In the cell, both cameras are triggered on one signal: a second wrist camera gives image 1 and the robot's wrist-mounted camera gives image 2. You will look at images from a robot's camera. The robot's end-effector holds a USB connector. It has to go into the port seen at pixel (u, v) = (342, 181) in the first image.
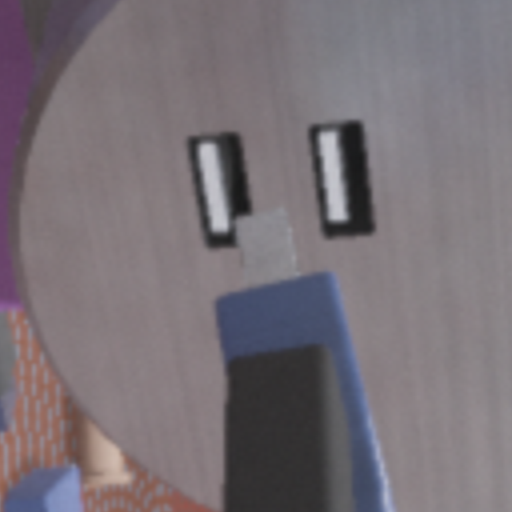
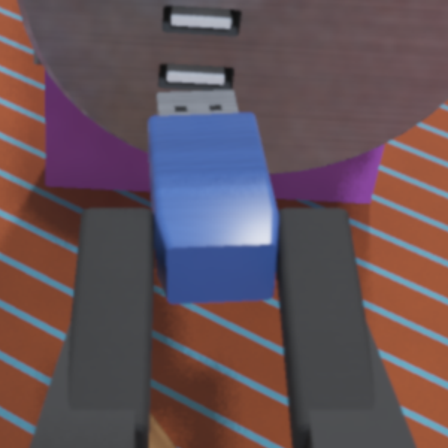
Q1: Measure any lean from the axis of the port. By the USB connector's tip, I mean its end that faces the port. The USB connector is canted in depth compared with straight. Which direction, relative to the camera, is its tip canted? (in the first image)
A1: Toward the camera

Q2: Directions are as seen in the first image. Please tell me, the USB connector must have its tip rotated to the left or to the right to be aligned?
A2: To the right.

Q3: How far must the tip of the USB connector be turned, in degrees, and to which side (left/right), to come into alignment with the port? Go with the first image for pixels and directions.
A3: 9 degrees, right

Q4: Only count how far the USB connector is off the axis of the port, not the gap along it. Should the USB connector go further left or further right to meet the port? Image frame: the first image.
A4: right

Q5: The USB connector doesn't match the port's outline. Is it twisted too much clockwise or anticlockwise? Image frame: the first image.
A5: anticlockwise

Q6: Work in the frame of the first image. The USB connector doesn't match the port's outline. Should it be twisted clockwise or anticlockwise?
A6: clockwise

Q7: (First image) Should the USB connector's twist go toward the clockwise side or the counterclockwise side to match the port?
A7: clockwise
